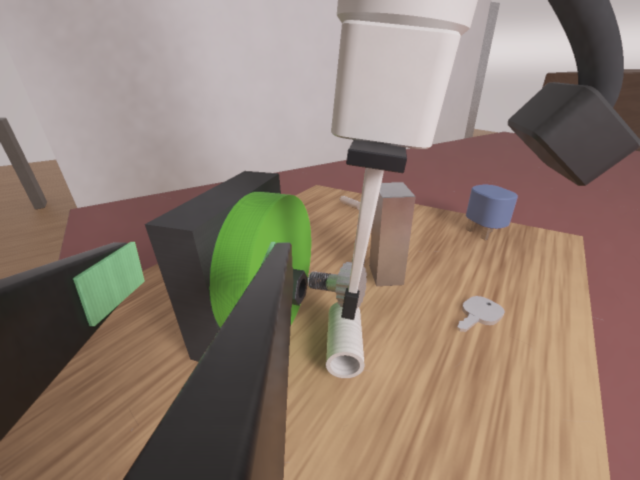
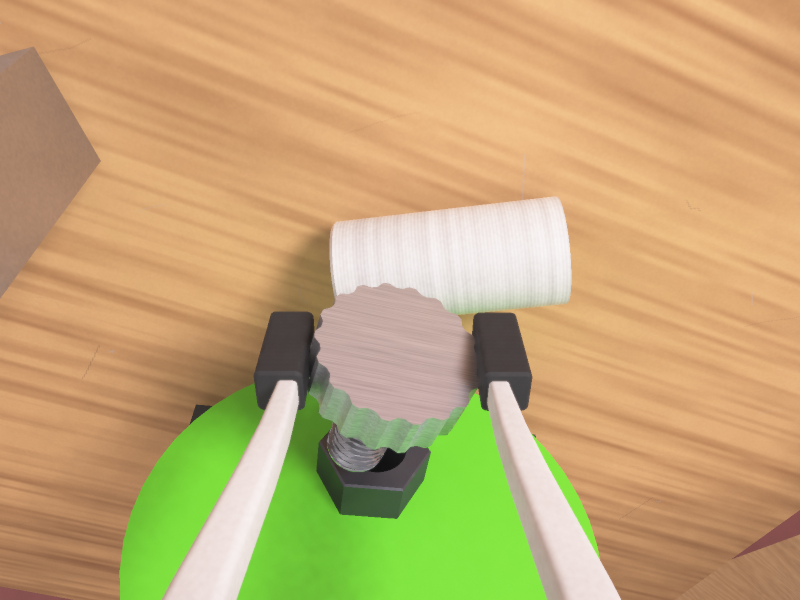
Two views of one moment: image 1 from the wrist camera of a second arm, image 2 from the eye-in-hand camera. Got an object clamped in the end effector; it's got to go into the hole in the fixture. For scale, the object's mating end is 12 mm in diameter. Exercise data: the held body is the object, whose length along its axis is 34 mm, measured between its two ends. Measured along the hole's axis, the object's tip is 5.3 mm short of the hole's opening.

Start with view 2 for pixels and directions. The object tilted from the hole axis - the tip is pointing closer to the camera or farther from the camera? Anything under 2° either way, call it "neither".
farther

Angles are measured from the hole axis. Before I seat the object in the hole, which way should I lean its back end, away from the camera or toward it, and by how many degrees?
Away from the camera, by 8 degrees.

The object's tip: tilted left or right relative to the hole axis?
left

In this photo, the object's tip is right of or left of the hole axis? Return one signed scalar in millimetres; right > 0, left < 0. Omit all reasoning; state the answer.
-4.2

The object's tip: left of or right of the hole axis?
left

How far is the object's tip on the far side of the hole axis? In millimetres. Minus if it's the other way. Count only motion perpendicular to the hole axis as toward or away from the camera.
-5.2

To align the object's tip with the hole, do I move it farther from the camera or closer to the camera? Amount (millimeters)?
5.2 mm farther

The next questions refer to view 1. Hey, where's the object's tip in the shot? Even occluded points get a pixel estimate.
(311, 279)

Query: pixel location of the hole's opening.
(302, 288)

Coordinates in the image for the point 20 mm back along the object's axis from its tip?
(338, 283)

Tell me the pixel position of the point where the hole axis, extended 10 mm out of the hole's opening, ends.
(316, 290)

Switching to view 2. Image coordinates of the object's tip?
(354, 446)

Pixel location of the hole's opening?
(375, 446)

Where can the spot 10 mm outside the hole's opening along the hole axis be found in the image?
(380, 415)

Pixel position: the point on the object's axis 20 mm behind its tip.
(379, 392)

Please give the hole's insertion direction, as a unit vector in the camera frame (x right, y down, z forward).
[-0.13, 0.77, 0.63]

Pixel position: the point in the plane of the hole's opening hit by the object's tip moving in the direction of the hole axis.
(352, 462)

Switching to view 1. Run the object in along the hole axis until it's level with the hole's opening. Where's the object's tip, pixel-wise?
(304, 278)

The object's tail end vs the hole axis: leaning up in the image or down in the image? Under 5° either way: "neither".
neither
